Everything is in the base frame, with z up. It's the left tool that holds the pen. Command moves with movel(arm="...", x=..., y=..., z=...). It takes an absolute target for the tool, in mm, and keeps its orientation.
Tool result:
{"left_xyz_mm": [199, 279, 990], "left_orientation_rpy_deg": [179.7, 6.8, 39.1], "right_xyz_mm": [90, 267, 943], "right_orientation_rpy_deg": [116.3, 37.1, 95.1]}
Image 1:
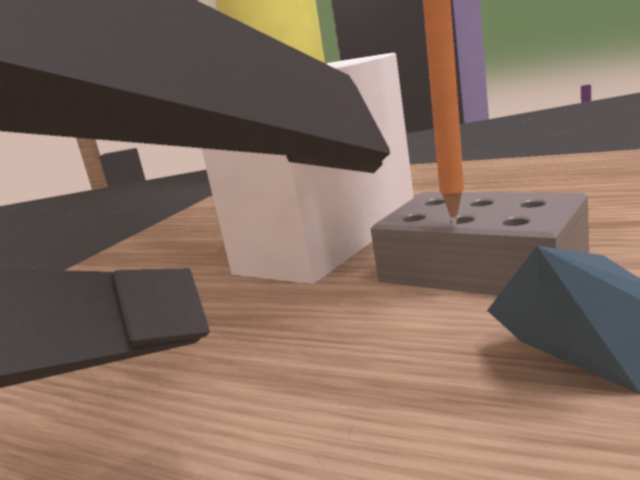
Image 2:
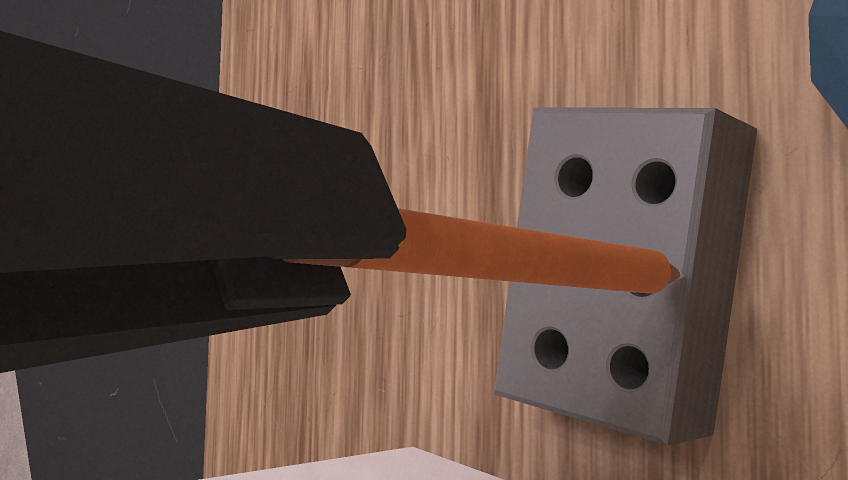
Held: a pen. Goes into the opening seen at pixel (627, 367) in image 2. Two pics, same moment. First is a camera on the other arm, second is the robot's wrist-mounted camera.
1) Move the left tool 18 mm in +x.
movel(arm="left", x=217, y=279, z=990)
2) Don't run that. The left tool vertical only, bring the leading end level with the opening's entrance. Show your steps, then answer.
Now at [199, 279, 990]
Move by [0, 0, -1]
x: 199 + 0 = 199
y: 279 + 0 = 279
z: 990 - 1 = 989
=> movel(arm="left", x=199, y=279, z=989)
